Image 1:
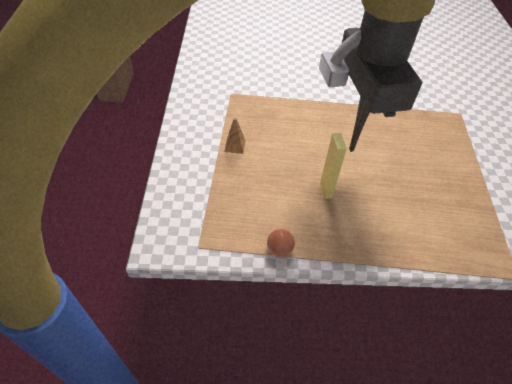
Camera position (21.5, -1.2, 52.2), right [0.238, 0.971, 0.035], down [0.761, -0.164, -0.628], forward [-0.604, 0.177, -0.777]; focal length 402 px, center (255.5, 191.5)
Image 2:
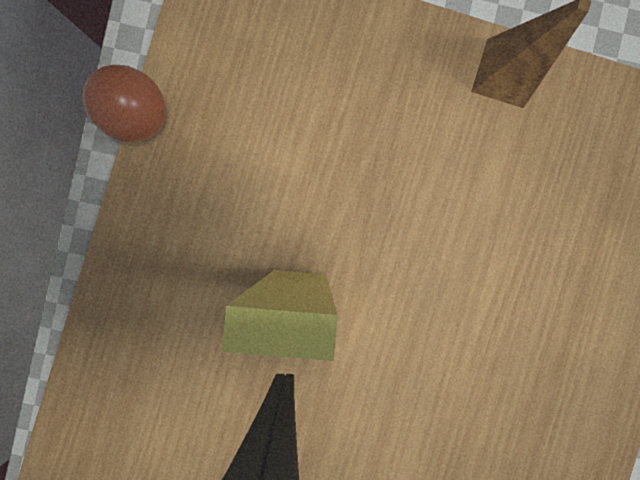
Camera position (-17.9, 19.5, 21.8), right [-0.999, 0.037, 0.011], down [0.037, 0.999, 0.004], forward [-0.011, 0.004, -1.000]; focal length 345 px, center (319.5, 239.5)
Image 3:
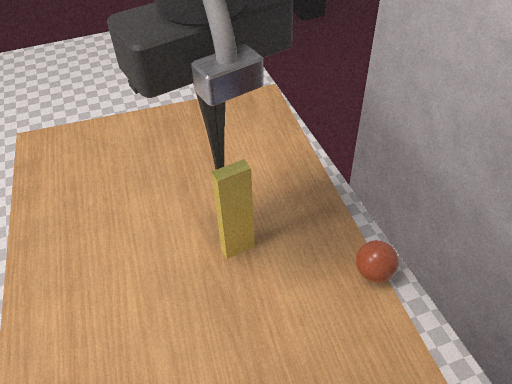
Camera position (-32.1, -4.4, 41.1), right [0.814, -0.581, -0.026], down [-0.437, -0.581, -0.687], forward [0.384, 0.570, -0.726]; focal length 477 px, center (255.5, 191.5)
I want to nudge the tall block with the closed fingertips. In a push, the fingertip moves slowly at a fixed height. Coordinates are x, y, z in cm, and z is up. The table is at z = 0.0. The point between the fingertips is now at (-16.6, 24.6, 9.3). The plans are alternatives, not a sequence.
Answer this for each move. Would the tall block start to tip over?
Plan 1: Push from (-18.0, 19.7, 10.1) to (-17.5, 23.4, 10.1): Yes
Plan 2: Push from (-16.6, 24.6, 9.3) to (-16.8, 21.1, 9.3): Yes
